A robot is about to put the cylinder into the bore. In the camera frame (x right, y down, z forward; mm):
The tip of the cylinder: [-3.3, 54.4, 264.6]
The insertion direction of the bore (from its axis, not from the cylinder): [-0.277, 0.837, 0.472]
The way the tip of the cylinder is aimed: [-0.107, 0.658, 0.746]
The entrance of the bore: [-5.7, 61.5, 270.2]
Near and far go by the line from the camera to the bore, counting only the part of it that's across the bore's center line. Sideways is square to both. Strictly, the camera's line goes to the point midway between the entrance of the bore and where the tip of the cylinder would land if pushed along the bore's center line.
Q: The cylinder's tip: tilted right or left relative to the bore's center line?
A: Right
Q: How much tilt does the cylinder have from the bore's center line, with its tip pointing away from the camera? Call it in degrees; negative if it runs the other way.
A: 21
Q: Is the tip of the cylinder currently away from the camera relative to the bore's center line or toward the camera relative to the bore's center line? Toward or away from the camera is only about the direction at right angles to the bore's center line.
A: Toward
